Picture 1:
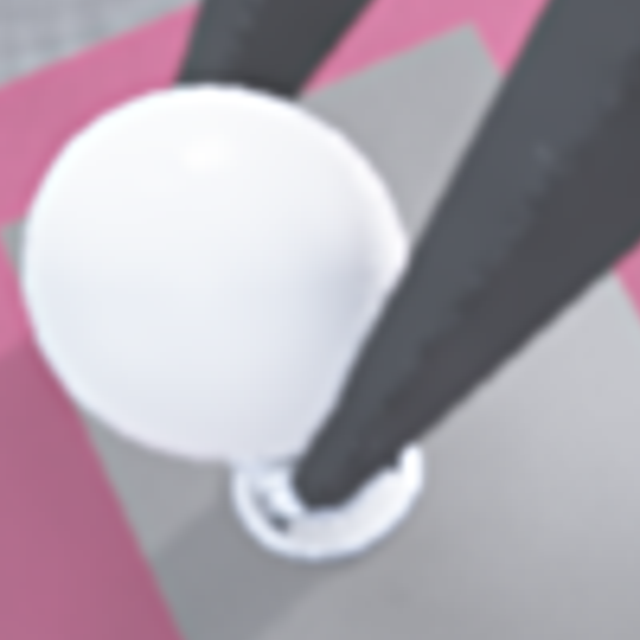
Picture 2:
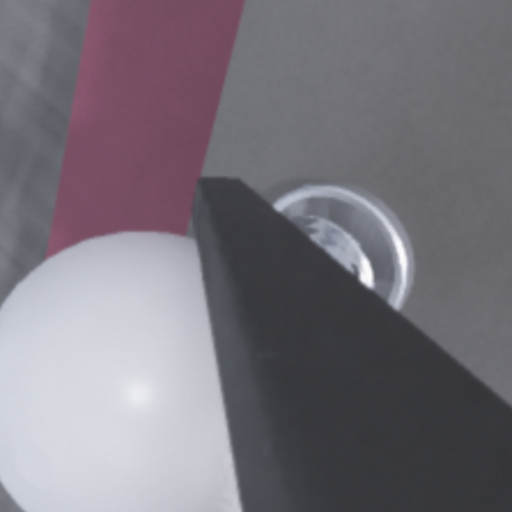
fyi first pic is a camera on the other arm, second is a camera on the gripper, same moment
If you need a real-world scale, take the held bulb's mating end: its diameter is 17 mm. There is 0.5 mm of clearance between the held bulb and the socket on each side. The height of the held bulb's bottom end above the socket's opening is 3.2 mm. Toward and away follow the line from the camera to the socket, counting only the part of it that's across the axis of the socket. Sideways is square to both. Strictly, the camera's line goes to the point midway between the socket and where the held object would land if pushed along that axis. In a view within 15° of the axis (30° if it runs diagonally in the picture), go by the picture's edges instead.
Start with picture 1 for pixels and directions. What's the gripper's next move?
It's lined up and straight, so slide it straight in.
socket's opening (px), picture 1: (324, 471)
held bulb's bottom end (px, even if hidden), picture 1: (320, 459)
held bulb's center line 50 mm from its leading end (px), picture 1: (182, 208)
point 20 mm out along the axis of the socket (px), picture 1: (275, 383)
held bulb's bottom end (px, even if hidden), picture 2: (315, 275)
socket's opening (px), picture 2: (327, 263)
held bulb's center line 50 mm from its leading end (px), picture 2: (70, 440)
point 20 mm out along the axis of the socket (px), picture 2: (242, 319)
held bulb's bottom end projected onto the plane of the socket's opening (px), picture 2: (327, 266)
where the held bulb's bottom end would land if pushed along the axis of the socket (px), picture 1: (328, 473)
